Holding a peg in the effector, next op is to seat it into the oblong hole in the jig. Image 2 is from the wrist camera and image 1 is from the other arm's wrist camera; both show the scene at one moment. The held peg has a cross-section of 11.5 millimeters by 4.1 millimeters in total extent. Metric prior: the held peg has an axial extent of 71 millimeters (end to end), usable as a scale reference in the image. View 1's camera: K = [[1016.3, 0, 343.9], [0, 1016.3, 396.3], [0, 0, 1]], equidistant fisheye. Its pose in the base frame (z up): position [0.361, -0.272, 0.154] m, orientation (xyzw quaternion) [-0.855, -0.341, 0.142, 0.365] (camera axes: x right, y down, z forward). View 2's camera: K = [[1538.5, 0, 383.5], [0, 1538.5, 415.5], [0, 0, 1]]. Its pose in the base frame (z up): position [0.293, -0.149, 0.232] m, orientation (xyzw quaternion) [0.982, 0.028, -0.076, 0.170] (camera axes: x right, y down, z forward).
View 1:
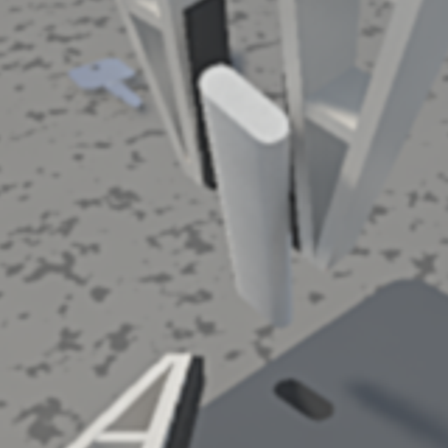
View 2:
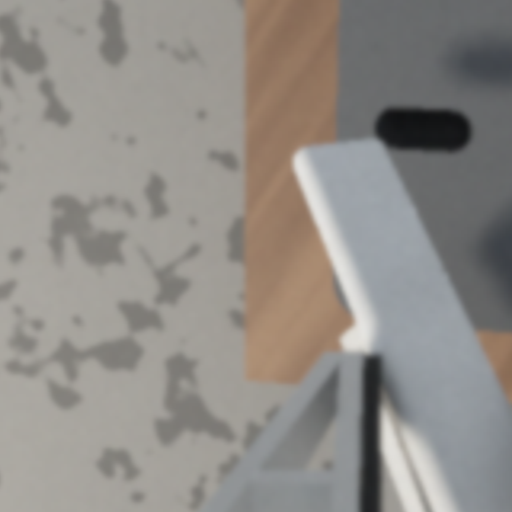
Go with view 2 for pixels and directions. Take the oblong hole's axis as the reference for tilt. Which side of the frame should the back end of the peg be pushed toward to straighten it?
Left

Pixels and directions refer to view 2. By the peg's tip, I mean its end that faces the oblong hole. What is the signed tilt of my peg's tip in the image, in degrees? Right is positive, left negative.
-23.6°

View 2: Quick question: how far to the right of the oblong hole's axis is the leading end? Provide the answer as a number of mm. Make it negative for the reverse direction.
-7.8

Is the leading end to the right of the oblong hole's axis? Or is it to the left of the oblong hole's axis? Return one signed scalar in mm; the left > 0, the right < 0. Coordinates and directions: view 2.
7.8

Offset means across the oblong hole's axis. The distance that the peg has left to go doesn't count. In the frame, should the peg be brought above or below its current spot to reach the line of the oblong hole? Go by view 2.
Above

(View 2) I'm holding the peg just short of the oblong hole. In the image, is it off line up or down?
down

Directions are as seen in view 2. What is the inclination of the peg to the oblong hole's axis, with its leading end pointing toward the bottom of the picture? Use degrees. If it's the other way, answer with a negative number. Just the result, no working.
-23.2

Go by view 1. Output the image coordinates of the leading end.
(265, 302)

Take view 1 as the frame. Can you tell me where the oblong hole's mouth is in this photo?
(303, 399)

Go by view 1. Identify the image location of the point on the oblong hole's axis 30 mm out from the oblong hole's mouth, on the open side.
(299, 263)

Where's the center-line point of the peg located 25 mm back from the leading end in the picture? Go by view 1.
(259, 251)

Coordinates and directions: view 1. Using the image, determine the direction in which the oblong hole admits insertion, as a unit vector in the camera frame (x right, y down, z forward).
[-0.01, 0.72, 0.69]

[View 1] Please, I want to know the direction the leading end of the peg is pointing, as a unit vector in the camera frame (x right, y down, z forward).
[-0.04, 0.21, 0.98]

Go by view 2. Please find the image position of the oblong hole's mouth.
(423, 129)

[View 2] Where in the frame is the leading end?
(339, 156)

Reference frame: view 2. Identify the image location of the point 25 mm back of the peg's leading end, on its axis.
(394, 279)

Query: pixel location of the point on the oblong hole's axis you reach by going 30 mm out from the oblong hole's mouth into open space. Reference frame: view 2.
(387, 170)

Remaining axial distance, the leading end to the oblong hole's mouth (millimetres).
18.4 mm

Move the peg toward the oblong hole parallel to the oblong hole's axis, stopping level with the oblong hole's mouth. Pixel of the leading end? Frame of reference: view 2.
(365, 133)

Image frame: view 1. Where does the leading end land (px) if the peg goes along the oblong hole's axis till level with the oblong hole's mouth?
(269, 381)

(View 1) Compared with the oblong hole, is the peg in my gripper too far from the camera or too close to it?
It's too far from the camera.
